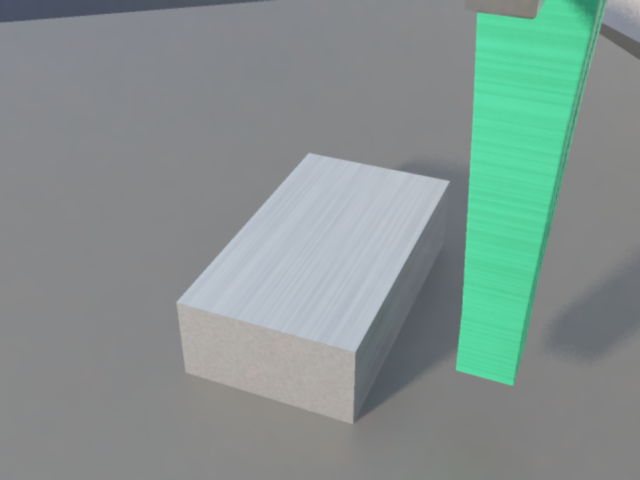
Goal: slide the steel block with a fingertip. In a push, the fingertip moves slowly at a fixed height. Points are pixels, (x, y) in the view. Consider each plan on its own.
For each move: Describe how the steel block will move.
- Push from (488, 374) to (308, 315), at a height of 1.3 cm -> It slides, and turns clockwise by about 25° (seen from above).
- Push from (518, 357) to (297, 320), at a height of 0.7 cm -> It slides, and turns clockwise by about 30° (seen from above).
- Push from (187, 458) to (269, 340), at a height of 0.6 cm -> It slides along with almost no turn.
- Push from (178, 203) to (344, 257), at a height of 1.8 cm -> It slides along with almost no turn.
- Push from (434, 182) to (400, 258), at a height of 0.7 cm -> It slides, and turns clockwise by about 10° (seen from above).
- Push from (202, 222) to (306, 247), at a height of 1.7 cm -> It slides along with almost no turn.
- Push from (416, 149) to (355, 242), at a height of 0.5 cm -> It slides along with almost no turn.
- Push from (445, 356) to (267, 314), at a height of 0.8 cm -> It slides, and turns clockwise by about 35° (seen from above).
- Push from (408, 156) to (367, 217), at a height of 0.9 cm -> It slides along with almost no turn.
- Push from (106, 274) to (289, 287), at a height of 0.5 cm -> It slides along with almost no turn.
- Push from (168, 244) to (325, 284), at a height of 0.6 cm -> It slides along with almost no turn.
